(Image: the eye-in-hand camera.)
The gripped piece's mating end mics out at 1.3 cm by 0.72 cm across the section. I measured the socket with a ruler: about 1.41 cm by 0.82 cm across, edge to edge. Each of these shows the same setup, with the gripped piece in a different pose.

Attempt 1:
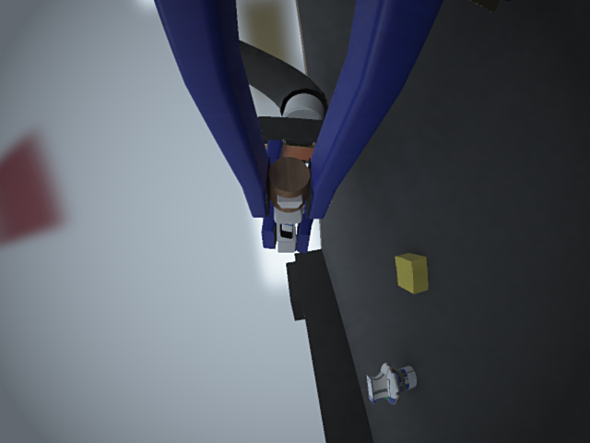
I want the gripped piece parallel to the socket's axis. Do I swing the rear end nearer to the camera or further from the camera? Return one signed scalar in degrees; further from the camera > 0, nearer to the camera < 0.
0
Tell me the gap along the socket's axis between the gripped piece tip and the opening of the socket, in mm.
8.6 mm

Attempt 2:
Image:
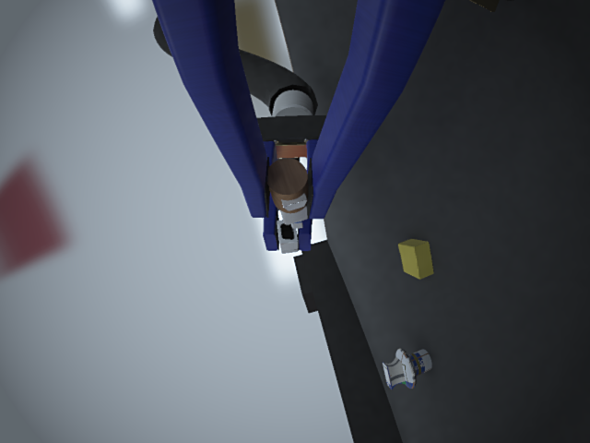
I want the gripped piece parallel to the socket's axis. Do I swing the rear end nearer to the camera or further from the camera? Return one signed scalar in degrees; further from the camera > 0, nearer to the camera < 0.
1
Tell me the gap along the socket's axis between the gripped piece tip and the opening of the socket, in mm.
11.9 mm

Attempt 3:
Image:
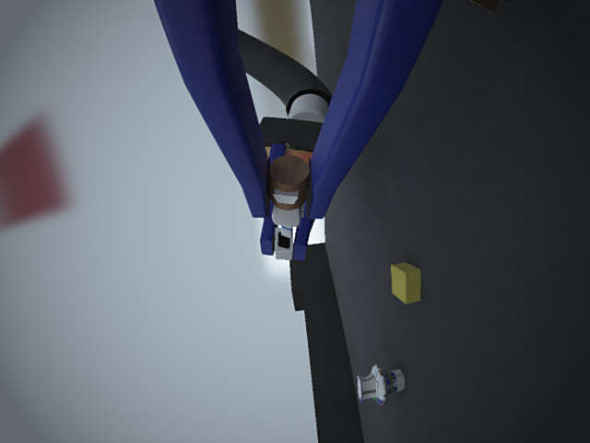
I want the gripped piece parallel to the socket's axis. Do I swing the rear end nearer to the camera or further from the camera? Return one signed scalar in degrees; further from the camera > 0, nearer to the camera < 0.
-11
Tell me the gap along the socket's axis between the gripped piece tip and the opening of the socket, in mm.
17.9 mm

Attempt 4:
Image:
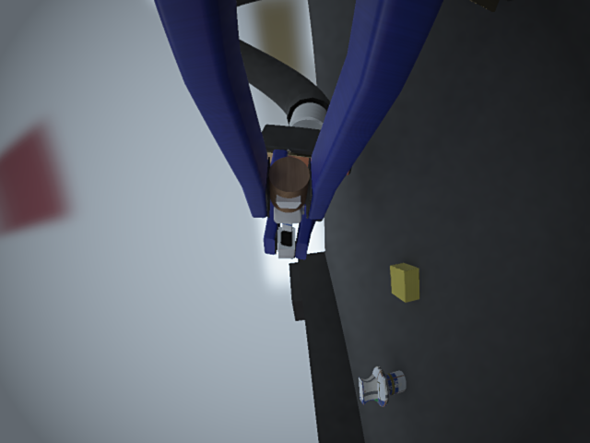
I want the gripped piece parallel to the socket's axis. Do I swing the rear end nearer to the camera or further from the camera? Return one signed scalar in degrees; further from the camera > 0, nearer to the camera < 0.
0
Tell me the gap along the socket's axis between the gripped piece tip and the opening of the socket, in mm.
24.4 mm

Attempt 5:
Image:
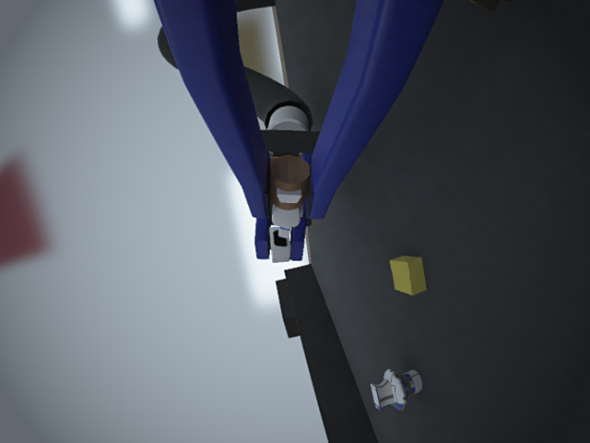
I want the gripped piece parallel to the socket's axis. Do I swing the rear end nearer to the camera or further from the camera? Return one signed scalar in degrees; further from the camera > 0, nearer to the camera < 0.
-5
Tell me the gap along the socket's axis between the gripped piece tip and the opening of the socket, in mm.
8.3 mm

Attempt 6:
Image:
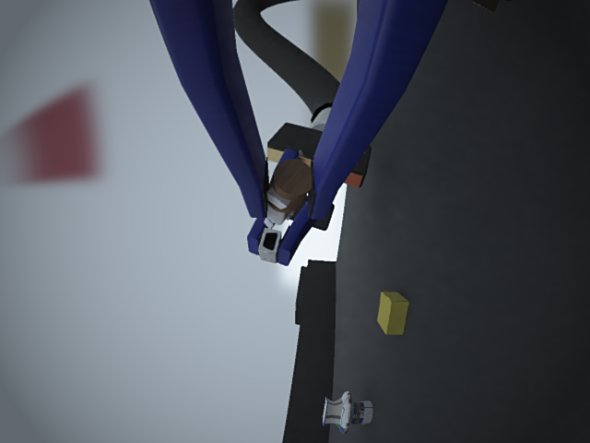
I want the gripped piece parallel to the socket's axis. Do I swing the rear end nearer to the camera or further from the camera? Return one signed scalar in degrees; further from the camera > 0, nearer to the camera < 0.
5
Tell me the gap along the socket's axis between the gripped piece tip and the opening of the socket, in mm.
19.3 mm

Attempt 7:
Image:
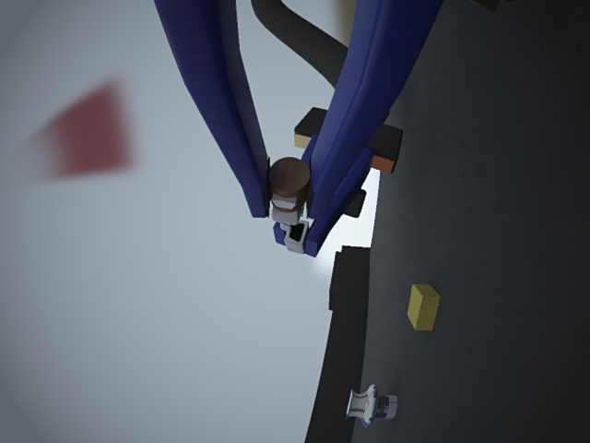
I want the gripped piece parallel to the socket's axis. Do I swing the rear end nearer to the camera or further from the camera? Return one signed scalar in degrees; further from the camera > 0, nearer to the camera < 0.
-2
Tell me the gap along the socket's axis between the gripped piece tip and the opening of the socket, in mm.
9.9 mm

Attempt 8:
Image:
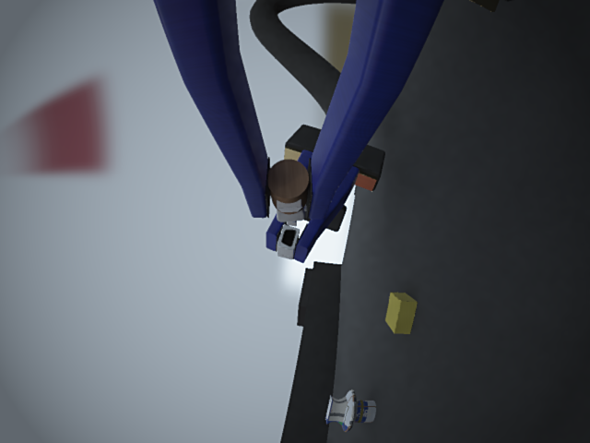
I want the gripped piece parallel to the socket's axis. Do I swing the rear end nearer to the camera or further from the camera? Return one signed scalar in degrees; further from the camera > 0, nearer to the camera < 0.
8
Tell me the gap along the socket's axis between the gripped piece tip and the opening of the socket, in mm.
23.6 mm
